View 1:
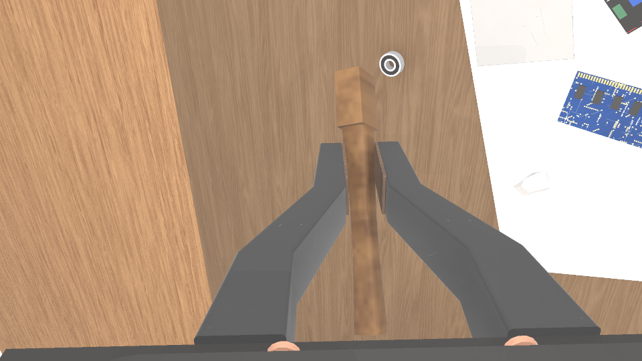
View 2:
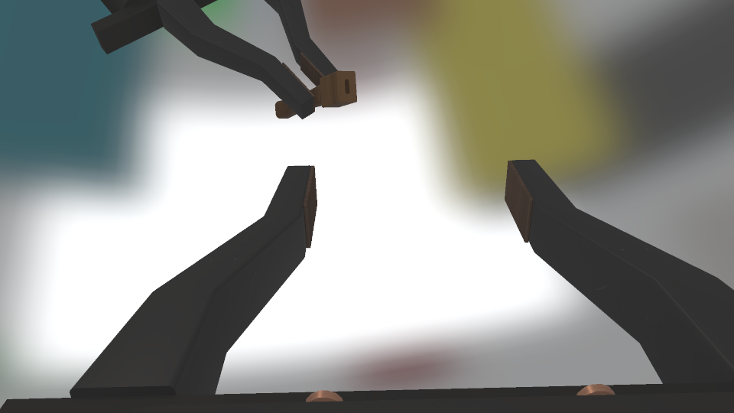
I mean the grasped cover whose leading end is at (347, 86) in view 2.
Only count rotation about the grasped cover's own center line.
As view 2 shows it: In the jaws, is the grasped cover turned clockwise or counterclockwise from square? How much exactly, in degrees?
Clockwise, 27.6°
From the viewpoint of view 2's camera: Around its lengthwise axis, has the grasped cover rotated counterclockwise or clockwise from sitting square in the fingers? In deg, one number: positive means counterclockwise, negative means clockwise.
-27.6
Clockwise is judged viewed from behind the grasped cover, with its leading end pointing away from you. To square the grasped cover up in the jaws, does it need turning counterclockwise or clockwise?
Clockwise
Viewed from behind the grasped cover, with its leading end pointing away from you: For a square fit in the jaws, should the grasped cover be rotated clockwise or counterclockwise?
Clockwise
